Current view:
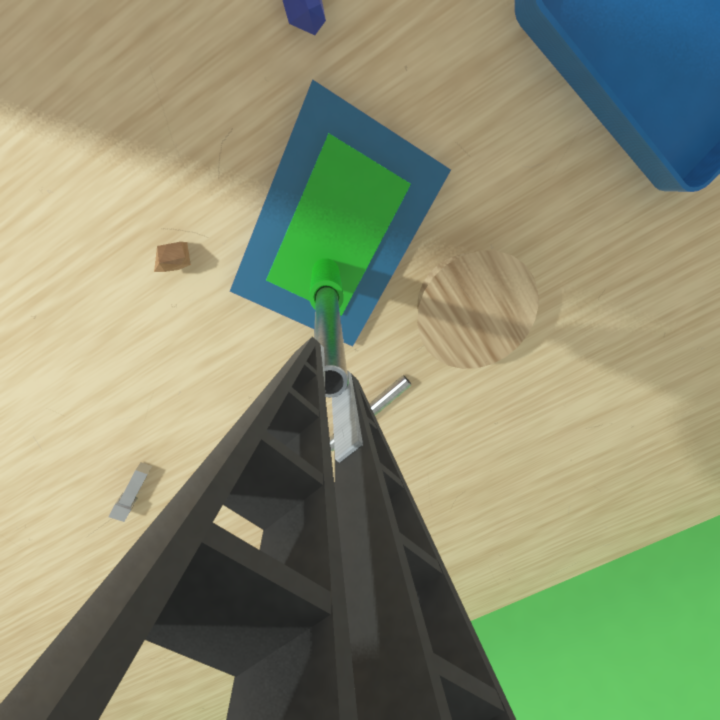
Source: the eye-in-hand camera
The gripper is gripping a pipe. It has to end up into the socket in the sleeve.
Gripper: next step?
It's lined up and straight, so guide it straight in.
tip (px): (327, 298)
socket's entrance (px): (326, 297)
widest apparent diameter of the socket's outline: 23 px
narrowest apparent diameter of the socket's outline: 23 px
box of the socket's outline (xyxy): [314, 286, 338, 308]
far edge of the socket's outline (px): (326, 308)
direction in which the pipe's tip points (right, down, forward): [-0.09, -0.44, 0.90]
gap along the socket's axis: 0 mm
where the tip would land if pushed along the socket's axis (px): (327, 297)
